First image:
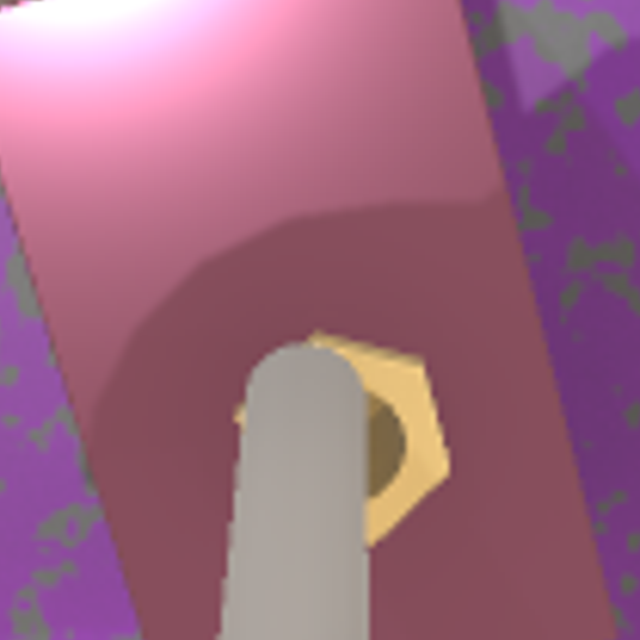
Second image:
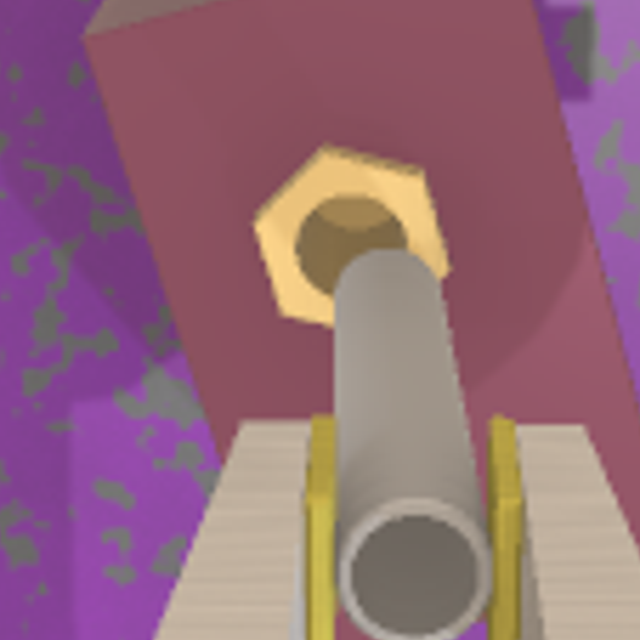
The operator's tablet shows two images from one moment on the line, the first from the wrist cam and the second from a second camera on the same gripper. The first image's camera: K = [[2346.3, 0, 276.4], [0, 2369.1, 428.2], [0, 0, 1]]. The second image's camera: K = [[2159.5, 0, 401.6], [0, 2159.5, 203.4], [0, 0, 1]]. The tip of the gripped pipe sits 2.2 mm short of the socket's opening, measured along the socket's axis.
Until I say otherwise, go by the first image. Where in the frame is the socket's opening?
(344, 446)
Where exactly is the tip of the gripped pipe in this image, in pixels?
(305, 399)
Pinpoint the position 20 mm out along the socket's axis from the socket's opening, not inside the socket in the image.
(350, 507)
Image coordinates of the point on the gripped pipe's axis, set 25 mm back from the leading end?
(301, 497)
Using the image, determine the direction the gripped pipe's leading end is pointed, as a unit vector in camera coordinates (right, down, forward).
[0.03, -0.39, 0.92]
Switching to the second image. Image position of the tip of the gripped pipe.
(388, 300)
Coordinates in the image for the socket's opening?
(351, 247)
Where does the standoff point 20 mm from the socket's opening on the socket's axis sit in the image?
(347, 306)
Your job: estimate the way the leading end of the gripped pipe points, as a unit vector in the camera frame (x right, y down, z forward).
[-0.03, -0.21, 0.98]
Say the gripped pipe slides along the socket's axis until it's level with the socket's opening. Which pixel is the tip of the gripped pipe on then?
(388, 294)
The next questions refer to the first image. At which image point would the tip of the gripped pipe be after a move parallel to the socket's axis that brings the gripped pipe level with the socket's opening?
(305, 394)
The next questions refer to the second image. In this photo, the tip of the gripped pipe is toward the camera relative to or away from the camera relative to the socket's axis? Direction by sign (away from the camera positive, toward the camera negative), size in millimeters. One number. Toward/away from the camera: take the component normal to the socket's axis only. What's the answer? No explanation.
5.7
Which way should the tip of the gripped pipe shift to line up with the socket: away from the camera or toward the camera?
toward
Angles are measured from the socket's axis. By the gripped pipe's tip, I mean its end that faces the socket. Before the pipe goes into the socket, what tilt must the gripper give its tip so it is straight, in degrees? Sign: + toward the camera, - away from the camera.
+5.4°
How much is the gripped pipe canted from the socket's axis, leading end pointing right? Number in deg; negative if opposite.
-1.5
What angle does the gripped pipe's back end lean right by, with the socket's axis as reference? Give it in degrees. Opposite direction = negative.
1.5
